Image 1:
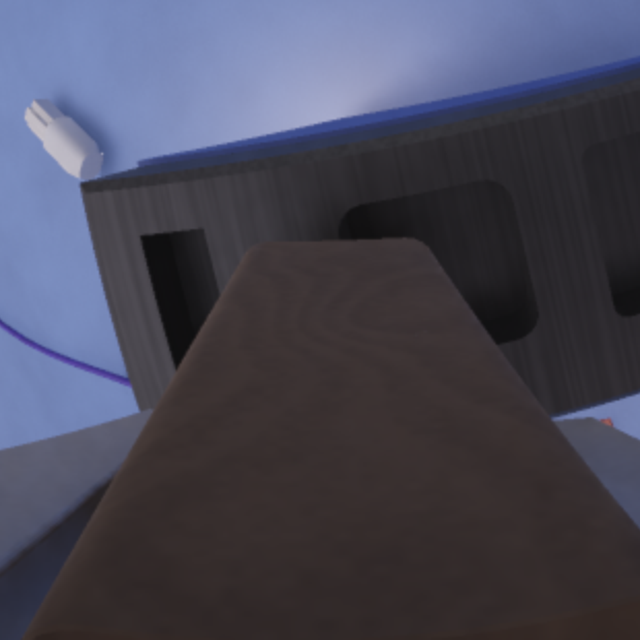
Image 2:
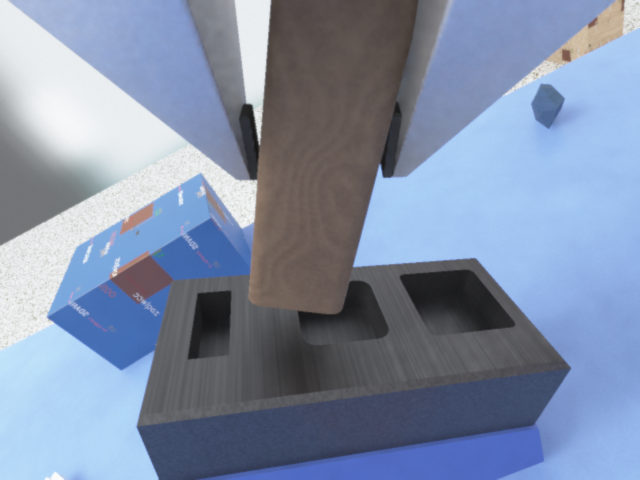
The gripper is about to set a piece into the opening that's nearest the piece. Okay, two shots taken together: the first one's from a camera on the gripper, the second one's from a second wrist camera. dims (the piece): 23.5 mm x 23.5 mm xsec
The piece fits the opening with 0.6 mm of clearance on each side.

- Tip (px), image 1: (342,330)
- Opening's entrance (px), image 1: (439,275)
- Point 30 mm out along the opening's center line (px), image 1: (447,349)
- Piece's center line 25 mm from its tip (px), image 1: (347,409)
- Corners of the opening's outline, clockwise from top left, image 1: (332,209), (507,174), (543,333), (373,369)
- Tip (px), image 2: (297,280)
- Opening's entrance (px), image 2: (339,309)
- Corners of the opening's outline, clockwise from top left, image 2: (293,285), (367,279), (392,337), (303,346)
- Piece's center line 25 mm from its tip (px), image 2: (311,196)
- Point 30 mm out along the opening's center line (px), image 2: (347,222)
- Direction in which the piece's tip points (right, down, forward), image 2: [-0.16, 0.83, 0.53]
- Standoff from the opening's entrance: 13.5 mm
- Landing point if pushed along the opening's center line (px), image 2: (297,316)
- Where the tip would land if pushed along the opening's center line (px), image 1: (352,299)

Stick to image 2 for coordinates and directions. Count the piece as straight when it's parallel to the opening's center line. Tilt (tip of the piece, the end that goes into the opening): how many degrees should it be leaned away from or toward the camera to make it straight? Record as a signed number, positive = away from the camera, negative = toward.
2°

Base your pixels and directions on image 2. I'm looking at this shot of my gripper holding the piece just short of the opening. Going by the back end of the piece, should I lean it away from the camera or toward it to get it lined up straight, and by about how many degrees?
Toward the camera, 2°

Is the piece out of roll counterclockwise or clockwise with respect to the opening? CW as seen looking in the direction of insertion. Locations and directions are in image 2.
Clockwise

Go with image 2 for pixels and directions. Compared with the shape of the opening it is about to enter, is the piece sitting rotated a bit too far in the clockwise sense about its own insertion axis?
Yes

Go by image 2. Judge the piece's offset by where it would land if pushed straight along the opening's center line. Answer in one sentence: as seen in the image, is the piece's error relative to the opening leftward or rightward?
Its error is leftward.

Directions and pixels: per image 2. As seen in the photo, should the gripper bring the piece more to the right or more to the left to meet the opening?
It should bring it more to the right.

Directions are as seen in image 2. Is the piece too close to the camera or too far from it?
Too close

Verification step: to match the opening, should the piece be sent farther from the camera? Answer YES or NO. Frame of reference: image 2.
YES

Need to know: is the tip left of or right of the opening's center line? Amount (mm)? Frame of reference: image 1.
11.6 mm left

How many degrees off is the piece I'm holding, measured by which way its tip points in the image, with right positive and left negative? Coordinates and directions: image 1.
-6°

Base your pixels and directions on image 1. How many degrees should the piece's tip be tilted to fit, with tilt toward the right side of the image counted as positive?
6°
